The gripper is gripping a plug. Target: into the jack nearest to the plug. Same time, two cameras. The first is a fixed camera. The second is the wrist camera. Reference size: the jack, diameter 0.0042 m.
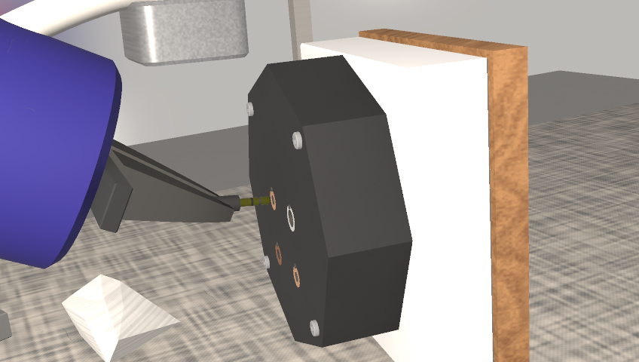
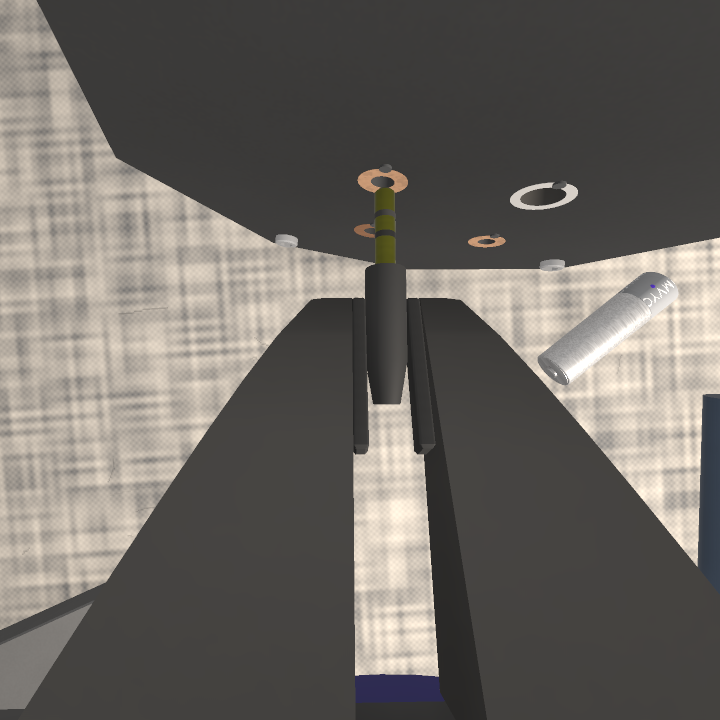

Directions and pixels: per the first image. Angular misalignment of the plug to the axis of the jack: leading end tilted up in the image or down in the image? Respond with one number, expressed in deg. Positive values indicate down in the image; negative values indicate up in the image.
5
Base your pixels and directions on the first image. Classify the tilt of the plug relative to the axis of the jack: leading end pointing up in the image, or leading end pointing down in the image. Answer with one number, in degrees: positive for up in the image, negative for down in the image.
-5
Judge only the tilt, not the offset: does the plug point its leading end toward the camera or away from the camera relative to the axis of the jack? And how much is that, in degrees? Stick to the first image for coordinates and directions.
7 degrees away
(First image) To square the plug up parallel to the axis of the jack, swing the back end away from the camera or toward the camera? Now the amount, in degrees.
7 degrees away
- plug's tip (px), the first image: (269, 200)
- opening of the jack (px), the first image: (273, 200)
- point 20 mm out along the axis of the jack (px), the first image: (227, 207)
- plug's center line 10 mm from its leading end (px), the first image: (247, 202)
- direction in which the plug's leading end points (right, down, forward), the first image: [0.92, -0.07, 0.39]
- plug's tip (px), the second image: (384, 190)
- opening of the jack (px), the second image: (382, 181)
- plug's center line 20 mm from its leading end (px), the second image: (385, 305)
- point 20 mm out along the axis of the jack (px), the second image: (372, 297)
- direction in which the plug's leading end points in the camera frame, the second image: [0.00, -1.00, 0.09]
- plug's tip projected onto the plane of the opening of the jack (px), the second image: (385, 181)
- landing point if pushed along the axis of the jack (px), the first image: (273, 199)
